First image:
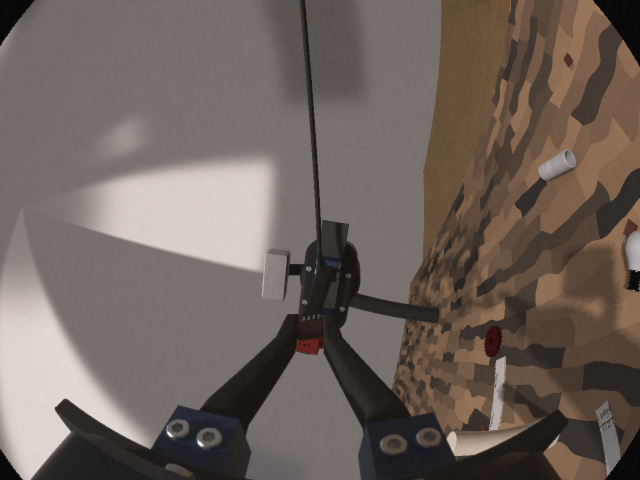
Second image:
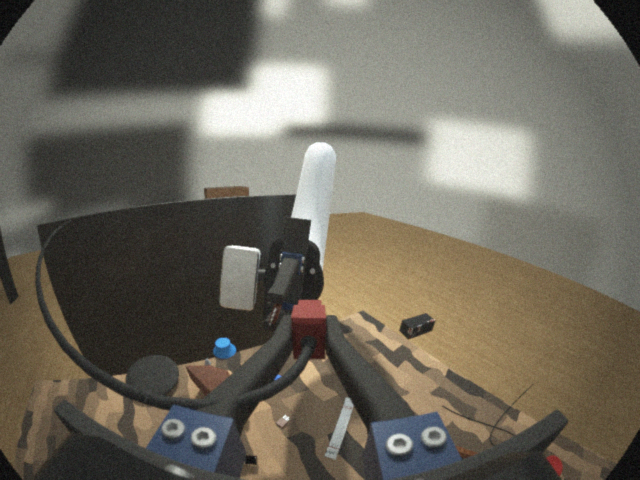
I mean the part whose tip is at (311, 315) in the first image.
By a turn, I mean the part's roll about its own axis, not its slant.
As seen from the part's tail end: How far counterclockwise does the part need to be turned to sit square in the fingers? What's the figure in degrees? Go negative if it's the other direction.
-12

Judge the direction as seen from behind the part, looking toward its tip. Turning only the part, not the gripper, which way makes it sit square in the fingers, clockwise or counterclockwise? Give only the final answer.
clockwise

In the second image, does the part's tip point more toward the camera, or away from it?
toward

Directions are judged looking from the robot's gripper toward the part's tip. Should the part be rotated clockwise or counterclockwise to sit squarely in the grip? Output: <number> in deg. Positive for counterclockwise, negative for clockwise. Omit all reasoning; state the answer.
-12
